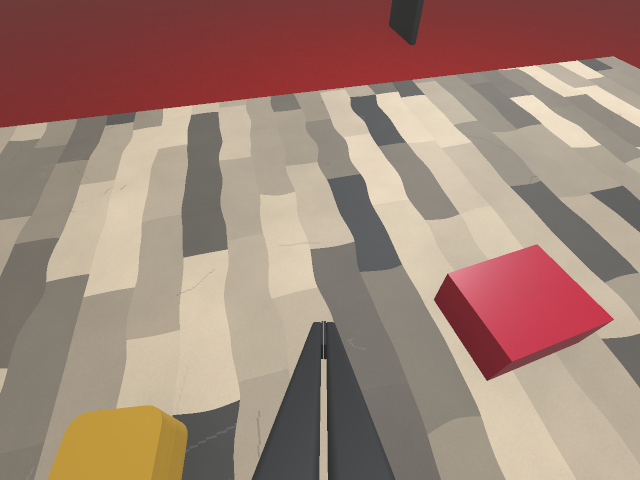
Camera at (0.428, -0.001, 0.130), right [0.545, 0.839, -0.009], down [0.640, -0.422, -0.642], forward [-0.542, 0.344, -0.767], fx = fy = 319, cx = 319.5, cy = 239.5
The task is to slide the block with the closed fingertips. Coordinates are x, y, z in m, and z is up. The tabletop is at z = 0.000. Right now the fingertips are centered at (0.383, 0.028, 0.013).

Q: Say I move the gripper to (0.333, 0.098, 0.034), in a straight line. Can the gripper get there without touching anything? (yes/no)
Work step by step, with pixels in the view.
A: Path of the gripper's tip: (323, 327) to (384, 158)
Height above the table: 0.013 m to 0.034 m
Nothing is in the way.
Answer: yes
